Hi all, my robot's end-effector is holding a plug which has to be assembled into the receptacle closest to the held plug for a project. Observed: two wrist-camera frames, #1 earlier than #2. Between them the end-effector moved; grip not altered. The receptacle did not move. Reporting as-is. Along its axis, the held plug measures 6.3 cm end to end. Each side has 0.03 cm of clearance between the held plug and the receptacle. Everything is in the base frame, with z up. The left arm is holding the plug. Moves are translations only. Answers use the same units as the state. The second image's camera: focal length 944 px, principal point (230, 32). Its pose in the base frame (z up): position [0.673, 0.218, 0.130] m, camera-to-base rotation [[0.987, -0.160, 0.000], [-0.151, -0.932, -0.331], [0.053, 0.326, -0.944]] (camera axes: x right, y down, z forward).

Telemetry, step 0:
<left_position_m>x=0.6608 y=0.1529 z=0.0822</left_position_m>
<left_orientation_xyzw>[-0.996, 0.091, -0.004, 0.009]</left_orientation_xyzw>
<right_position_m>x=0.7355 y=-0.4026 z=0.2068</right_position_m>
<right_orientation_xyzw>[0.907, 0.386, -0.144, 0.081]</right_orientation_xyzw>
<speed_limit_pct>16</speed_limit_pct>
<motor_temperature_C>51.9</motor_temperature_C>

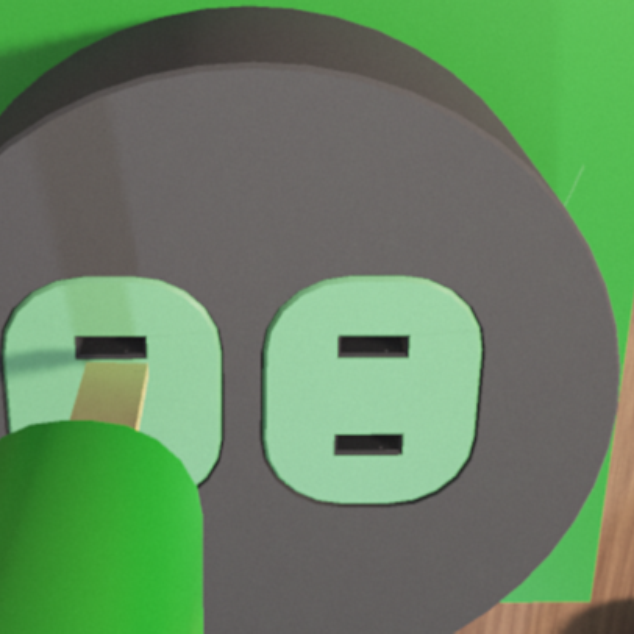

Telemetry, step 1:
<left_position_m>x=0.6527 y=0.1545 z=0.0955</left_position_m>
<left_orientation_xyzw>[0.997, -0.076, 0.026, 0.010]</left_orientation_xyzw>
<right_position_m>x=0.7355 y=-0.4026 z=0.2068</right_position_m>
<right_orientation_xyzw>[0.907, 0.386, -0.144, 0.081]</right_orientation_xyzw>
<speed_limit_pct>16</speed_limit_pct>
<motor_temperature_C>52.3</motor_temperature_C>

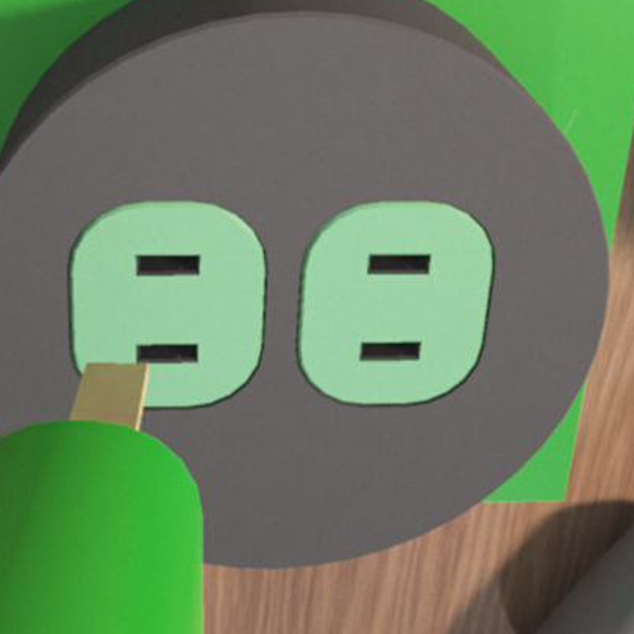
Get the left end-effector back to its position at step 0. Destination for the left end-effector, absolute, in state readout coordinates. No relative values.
x=0.6608 y=0.1529 z=0.0822
